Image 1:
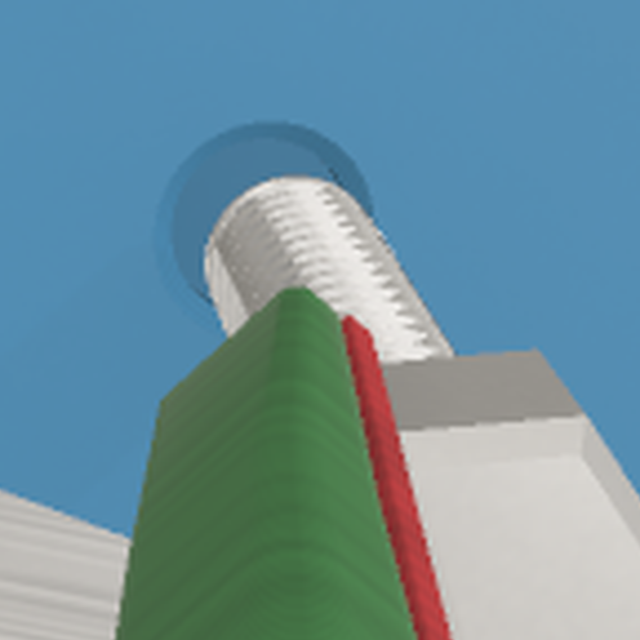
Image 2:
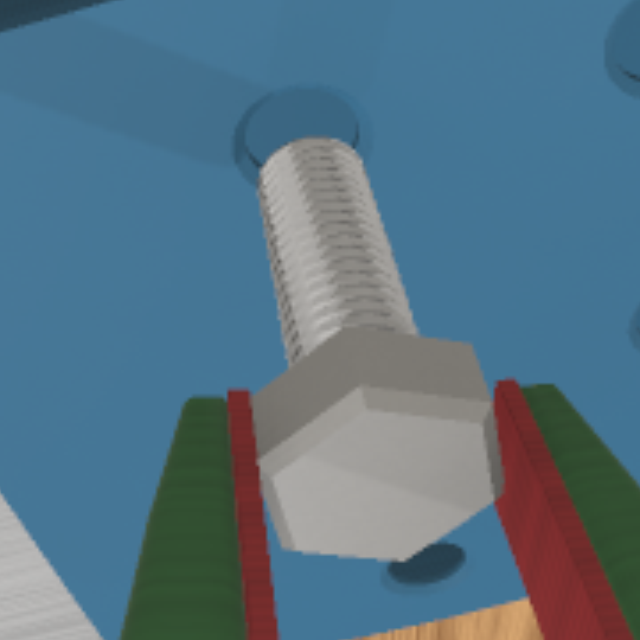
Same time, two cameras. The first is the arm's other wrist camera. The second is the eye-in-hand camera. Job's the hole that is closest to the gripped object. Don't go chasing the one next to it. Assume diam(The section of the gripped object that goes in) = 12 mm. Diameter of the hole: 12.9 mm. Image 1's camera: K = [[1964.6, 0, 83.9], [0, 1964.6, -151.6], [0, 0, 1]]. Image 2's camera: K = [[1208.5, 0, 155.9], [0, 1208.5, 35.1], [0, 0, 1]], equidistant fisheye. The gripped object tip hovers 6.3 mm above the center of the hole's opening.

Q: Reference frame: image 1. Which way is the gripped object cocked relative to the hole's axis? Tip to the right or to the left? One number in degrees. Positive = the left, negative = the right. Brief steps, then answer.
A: Tip at [291, 256]
30 mm back along its center line: [398, 472]
If it were straight, that would be at [442, 436]
The difference has a component of 42.1 px to the left
At about 18.51 px/mm, that's 42.1 / 18.51 = 2.3 mm
Its rear end leans asin(2.3 / 30) = 4° that way, so its tip points to the right
=> -4
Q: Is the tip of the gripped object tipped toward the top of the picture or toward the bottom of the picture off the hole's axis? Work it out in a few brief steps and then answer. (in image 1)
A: Tip at [291, 256]
30 mm back along its center line: [398, 472]
If it were straight, that would be at [442, 436]
The difference has a component of 34.4 px toward the bottom of the picture
At about 18.46 px/mm, that's 34.4 / 18.46 = 1.9 mm
Its rear end leans asin(1.9 / 30) = 4° that way, so its tip points toward the top of the picture
=> Up
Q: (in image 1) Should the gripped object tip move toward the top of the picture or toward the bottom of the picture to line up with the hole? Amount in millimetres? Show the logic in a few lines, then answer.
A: Tip at [291, 256], hole at [265, 232]
Gap along the axis ≈ 6.3 mm
Pushed straight in, it lands at [267, 227]
Its miss has a component of 4.9 px toward the top of the picture
Scale that way ≈ 13.86 px/mm
Offset = 4.9 / 13.86 = 0.4 mm
=> Down, 0.4 mm
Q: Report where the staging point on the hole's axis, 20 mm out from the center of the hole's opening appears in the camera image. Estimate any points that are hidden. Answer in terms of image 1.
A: [347, 332]
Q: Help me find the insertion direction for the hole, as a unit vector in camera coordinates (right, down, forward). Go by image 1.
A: [-0.16, -0.11, 0.98]
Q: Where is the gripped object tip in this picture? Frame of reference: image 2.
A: [310, 181]
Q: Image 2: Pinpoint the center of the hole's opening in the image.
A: [303, 143]
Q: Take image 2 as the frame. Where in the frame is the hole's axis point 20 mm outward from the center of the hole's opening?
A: [326, 264]
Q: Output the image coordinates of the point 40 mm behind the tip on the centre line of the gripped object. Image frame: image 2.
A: [376, 446]
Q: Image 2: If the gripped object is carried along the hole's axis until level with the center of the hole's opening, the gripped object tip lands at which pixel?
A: [304, 146]
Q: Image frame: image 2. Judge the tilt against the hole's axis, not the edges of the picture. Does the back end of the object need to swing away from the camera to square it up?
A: Yes
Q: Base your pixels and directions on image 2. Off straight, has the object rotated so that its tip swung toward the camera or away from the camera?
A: Away from the camera
